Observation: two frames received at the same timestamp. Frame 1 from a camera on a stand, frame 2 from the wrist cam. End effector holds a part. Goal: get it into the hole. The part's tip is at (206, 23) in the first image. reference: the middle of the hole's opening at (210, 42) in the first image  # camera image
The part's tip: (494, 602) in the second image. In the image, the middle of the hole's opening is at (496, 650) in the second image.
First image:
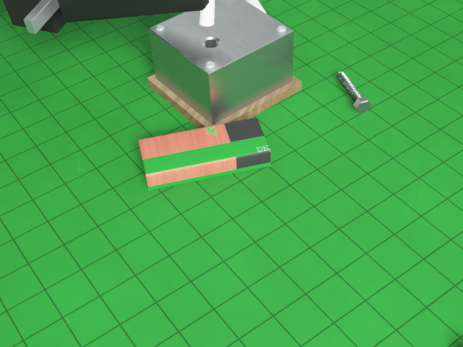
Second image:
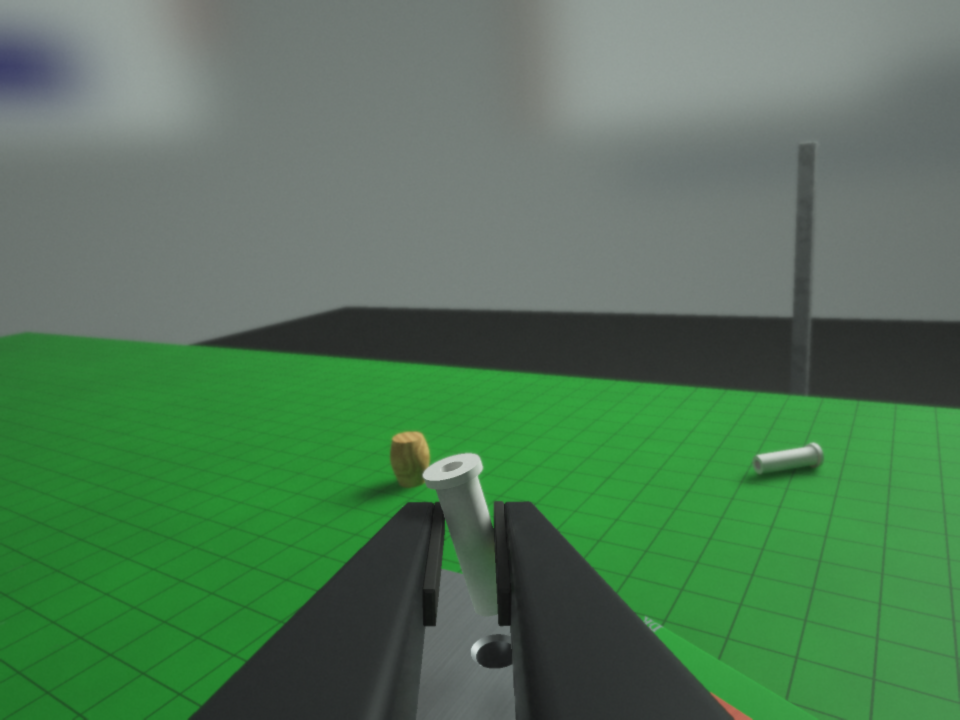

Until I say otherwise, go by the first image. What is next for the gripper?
Swing the part's top 6° to the left and 10° nearer to the camera, pivoting on its tip. Shift the part 1.8 mm to the right. Then slide it straight in.
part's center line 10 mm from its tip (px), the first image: (206, 7)
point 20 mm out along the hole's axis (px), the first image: (208, 13)
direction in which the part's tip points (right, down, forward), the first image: [-0.05, 0.82, 0.58]
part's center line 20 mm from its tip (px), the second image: (468, 521)
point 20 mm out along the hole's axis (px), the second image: (489, 571)
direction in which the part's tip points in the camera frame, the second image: [0.28, 0.94, 0.21]
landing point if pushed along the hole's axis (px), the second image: (498, 655)
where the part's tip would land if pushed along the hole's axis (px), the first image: (207, 42)
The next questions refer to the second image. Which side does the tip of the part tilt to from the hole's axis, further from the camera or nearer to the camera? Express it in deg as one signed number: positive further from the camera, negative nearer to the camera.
-1
